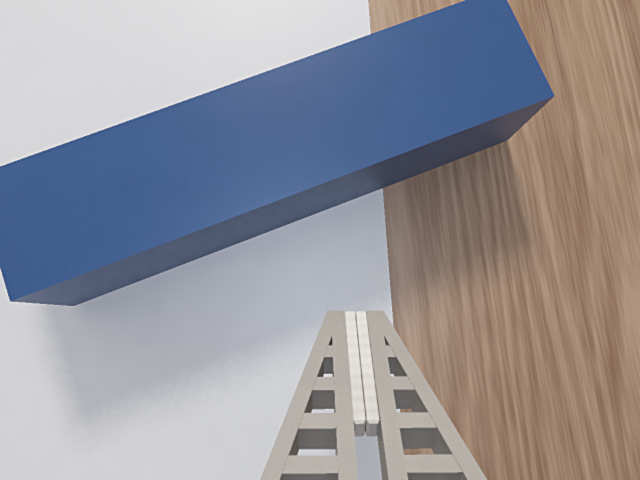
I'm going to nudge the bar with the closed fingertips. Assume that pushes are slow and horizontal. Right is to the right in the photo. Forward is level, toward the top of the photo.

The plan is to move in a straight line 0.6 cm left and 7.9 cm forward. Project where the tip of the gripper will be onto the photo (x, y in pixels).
[328, 19]

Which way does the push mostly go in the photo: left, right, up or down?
up

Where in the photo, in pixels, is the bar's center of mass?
[275, 156]

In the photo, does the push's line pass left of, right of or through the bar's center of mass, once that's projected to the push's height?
Right of it

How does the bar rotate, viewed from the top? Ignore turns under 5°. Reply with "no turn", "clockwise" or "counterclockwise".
counterclockwise
